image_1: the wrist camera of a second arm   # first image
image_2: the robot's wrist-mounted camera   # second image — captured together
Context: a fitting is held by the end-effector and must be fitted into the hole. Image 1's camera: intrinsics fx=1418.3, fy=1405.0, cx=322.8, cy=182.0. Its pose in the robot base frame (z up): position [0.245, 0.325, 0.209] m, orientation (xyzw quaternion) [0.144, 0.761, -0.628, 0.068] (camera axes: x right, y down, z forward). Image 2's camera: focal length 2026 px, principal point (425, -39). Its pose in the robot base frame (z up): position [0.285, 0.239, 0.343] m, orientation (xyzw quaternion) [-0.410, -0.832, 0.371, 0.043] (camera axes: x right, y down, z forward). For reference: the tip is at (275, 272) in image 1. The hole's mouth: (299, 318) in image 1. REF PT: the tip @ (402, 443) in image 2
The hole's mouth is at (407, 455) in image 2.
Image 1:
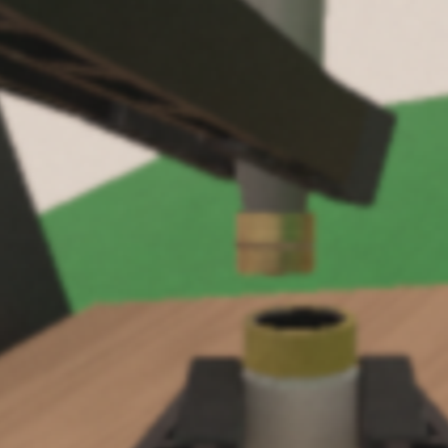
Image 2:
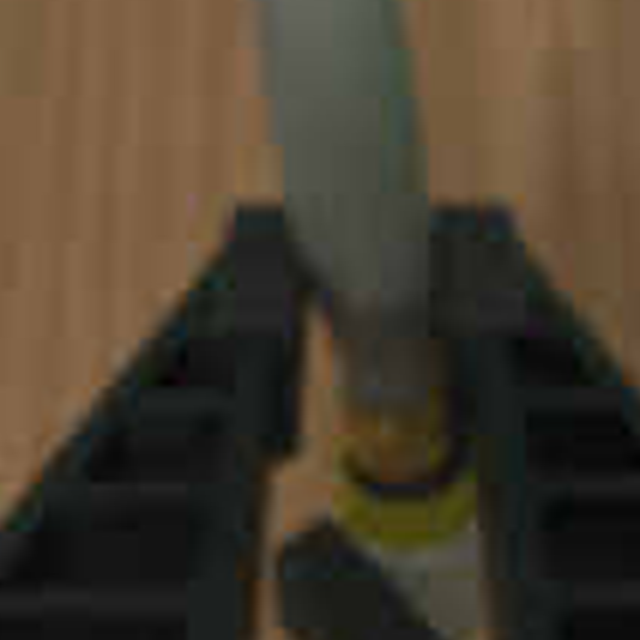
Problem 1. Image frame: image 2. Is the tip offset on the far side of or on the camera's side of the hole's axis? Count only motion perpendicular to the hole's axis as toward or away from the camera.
Camera's side

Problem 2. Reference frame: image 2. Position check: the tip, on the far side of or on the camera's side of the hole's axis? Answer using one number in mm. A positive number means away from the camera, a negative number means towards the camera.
-5

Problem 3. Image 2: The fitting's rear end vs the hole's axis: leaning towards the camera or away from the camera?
Away

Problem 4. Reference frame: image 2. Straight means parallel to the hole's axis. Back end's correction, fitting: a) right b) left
a

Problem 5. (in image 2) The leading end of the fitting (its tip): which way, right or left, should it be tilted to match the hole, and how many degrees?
Left, 4°
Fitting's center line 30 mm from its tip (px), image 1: (275, 56)
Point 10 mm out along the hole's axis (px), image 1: (298, 250)
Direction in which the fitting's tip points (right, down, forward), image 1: [0.00, 1.00, 0.02]
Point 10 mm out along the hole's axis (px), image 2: (403, 391)
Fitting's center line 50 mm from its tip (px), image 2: (329, 29)
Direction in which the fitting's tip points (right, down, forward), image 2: [0.13, 0.87, 0.48]
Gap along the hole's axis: 8 mm
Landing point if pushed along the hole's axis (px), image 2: (406, 492)
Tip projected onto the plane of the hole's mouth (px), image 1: (276, 326)
